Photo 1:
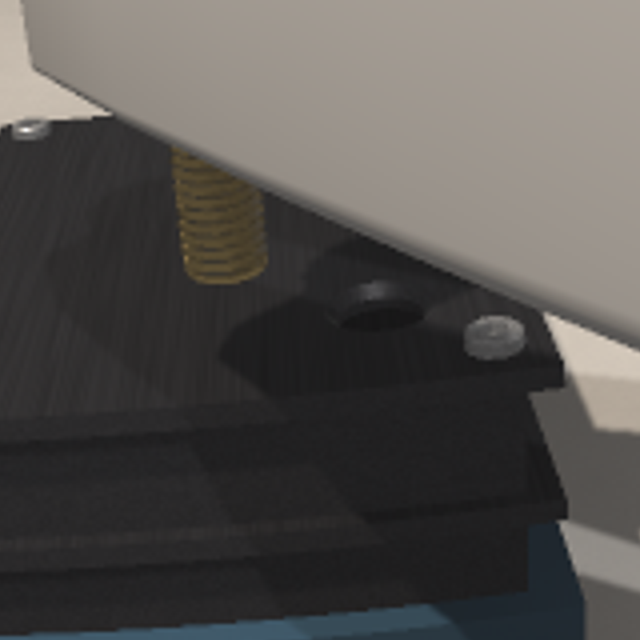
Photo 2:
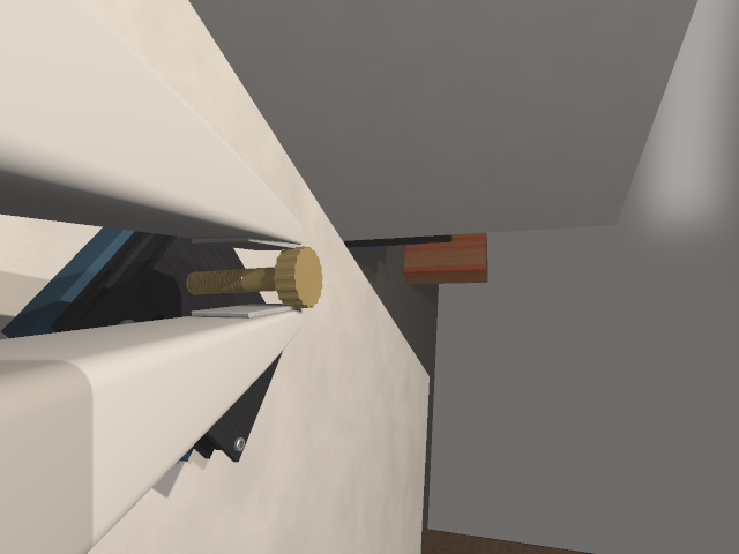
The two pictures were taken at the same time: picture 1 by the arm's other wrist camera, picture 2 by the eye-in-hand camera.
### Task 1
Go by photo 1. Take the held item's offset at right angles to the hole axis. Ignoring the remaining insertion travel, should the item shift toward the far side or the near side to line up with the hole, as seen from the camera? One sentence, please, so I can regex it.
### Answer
It should shift toward the far side.

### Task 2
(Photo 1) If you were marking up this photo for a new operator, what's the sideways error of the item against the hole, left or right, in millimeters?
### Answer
Left, 14 mm

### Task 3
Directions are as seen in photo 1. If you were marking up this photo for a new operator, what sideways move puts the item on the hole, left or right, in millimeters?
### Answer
Right, 14 mm

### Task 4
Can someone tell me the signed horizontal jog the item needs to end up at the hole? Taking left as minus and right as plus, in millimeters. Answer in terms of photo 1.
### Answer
+14 mm
